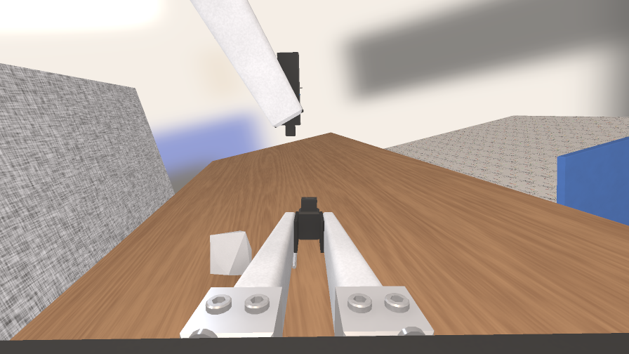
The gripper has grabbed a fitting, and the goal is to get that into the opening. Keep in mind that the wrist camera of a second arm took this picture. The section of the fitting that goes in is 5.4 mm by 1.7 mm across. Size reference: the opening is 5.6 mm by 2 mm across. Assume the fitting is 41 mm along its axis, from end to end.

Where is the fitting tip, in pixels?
(290, 136)

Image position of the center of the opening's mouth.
(309, 198)

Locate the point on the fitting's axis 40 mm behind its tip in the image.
(288, 54)

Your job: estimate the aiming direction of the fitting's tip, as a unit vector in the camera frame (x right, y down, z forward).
[0.01, 0.97, 0.25]

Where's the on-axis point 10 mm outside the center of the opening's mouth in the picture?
(309, 181)

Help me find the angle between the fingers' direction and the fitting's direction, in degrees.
29 deg

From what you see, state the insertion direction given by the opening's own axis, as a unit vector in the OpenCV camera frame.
[-0.01, 0.97, 0.24]

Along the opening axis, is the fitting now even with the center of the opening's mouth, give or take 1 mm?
No

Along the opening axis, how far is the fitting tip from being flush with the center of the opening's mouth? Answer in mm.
35 mm

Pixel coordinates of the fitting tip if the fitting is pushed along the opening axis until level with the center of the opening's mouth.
(291, 199)

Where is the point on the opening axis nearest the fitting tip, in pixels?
(309, 135)

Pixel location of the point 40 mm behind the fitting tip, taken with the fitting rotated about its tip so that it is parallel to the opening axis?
(289, 54)

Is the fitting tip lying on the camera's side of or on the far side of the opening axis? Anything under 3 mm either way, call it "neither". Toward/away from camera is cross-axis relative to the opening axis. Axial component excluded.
neither

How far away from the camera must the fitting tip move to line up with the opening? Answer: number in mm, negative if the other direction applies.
1

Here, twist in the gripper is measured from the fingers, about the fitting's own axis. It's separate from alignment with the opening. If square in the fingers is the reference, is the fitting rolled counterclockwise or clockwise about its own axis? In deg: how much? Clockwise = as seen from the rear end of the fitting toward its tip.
Unclear from this view: probably between 42 deg clockwise and 4 deg counterclockwise. I'd look again from closer, or from another side.

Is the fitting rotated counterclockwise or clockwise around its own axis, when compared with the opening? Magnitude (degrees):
Unclear from this view: probably between 37 deg clockwise and 9 deg counterclockwise. A closer look or another angle would help.

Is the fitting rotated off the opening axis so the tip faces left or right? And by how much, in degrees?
Right, 1 deg
